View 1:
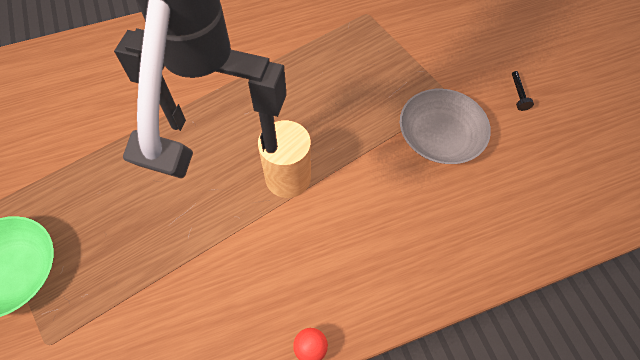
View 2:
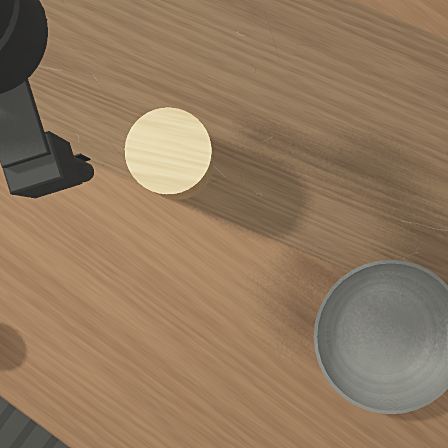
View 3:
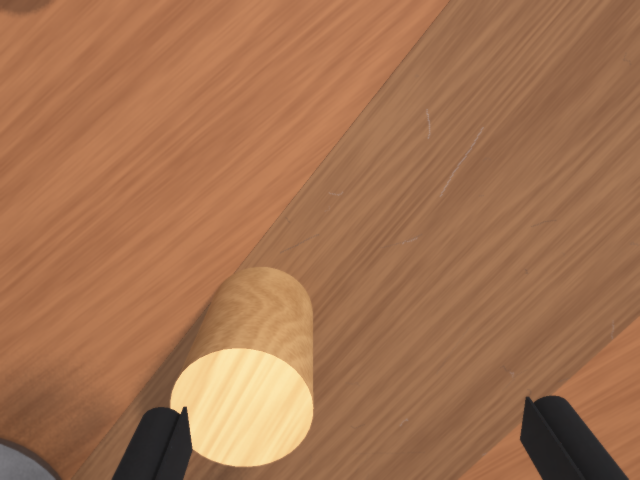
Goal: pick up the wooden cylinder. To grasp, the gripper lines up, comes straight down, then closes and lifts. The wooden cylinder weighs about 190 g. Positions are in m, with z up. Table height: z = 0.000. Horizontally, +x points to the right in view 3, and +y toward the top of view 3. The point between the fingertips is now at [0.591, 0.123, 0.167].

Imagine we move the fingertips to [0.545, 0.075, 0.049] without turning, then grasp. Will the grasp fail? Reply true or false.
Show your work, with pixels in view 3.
Open fingertips: [165, 349] and [336, 344]
Their height above the table: 0.049 m
Way in: clear.
The fingers overlap it by 0.044 m from their tips.
Width at the pads: 0.064 m
Once gripped, the pads press on it head-on.
Weight: about 190 g
Center of mass: [253, 353], 0.006 m horizontally from the middle of where it's gripped
The pads can hold that.
Answer: false
